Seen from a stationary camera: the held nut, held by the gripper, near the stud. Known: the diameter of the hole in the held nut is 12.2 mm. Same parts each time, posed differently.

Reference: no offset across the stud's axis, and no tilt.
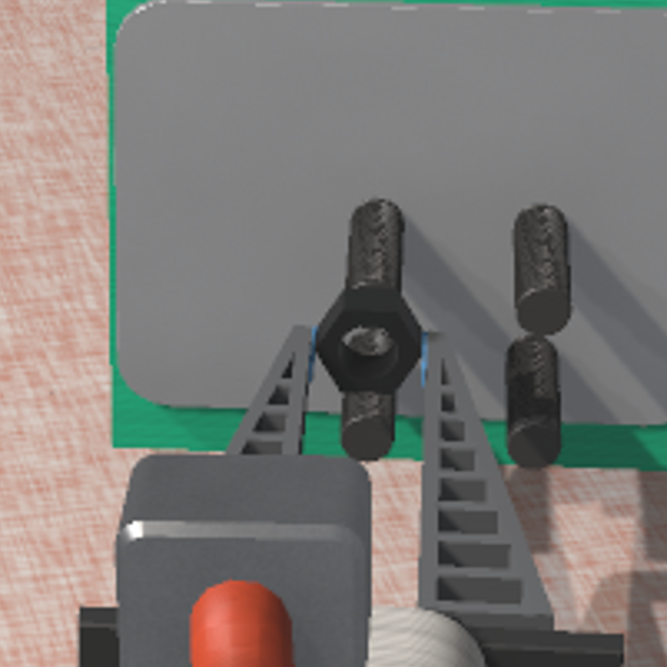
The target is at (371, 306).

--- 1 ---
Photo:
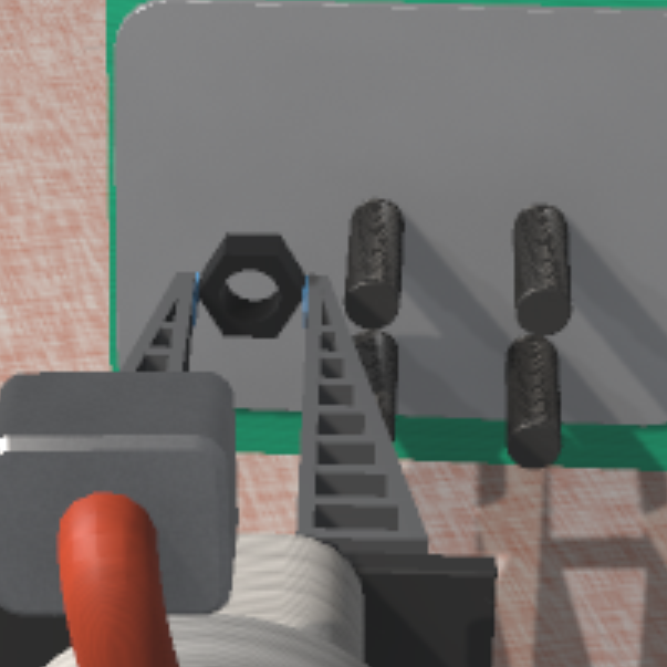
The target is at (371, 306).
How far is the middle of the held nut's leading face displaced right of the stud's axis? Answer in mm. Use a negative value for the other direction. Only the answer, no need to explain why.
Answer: -25
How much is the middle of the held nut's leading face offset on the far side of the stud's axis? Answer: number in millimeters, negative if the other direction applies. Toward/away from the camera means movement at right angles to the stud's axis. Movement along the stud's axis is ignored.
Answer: -5
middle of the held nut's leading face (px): (253, 274)
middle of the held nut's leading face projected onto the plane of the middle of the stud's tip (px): (253, 273)
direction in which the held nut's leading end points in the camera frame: [0.15, -0.50, 0.85]
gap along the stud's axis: 0 mm
